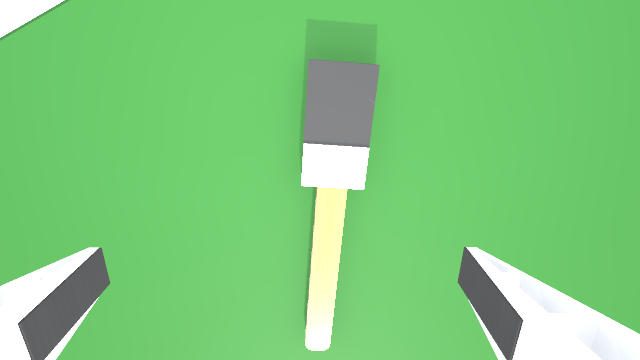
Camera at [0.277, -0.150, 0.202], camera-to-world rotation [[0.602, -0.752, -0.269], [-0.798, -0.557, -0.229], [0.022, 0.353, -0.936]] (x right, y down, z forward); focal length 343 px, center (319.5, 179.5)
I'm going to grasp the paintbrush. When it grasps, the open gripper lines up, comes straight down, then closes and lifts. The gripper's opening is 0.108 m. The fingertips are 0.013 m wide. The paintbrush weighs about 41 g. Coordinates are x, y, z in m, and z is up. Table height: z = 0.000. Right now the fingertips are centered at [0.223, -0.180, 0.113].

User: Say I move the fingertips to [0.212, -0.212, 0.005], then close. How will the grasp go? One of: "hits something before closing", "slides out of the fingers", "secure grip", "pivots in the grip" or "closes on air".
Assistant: secure grip
